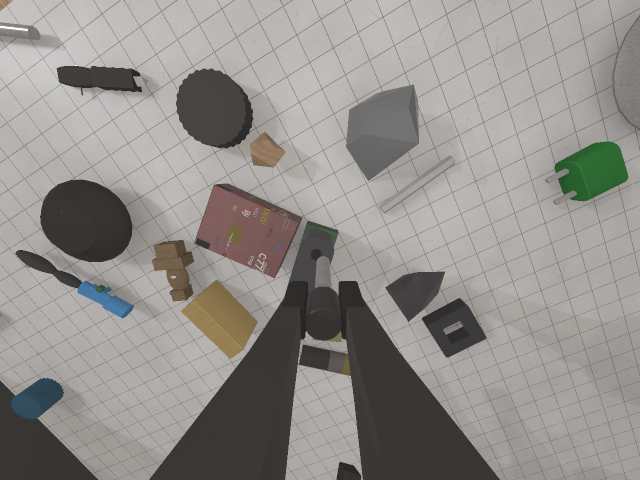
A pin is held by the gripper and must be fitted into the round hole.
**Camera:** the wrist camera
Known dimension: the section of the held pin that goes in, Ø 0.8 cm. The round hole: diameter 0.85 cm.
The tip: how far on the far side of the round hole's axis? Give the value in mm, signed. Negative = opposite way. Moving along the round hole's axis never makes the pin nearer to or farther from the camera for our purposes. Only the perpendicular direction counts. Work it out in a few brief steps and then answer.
Tip at [323, 262], round hole at [316, 254]
Gap along the axis ≈ 22.7 mm
Pushed straight in, it lands at [324, 251]
Its miss has a component of 4.5 px towards the camera
Scale that way ≈ 1.34 px/mm
Offset = 4.5 / 1.34 = 3.4 mm
So: -3.4
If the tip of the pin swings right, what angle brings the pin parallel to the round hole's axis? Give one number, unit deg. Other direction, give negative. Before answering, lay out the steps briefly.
Tip at [323, 262]
50 mm back along its center line: [323, 303]
If it were straight, that would be at [319, 303]
The difference has a component of 3.8 px right
At about 2.38 px/mm, that's 3.8 / 2.38 = 1.6 mm
Its rear end leans asin(1.6 / 50) = 2° that way, so its tip points left
So: 2
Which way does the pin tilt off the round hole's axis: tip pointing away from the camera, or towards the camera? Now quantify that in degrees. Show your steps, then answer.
If it were straight, the pin would be seen about 20° from end-on
It's seen about 20° from end-on
Its rear end leans 20 - 20 = 0°
So: 0°
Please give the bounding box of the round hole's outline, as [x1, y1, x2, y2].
[310, 249, 322, 260]
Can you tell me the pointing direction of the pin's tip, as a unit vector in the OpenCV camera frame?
[0.00, -0.25, 0.97]
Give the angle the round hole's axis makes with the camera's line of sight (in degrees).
19
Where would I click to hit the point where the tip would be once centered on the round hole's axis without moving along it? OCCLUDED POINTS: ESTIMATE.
[314, 266]
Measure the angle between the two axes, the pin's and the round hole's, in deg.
2
